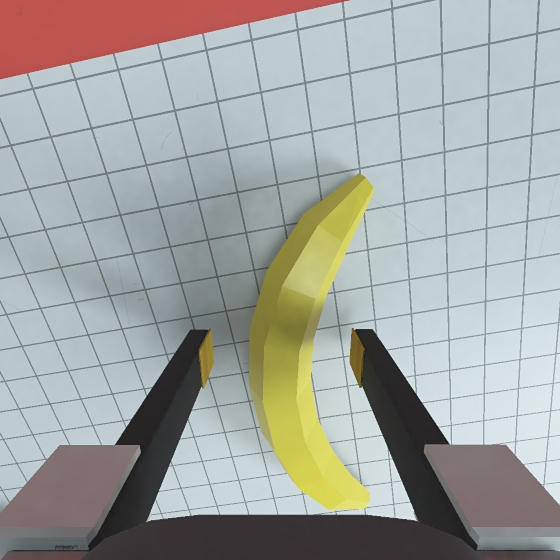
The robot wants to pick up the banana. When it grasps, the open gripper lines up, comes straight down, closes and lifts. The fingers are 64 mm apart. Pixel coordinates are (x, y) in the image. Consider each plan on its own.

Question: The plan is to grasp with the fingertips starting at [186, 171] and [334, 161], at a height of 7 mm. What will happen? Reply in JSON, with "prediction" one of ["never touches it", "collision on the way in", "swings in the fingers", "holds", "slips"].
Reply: {"prediction": "collision on the way in"}

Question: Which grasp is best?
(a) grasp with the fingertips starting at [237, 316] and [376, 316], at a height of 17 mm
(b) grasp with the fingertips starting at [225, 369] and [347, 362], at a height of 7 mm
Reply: (b)

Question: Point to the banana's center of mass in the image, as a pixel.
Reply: [301, 380]

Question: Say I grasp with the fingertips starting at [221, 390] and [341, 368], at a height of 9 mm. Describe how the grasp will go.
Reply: It's held firmly, and lifts cleanly.

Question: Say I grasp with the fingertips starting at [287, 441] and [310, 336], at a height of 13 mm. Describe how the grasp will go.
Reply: A finger hits the banana on the way in.

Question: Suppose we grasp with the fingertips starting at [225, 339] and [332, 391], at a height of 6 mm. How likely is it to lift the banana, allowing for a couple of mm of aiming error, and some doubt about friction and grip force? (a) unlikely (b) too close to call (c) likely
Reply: c

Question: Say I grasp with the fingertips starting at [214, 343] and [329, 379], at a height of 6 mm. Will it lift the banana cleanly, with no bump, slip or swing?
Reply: Yes
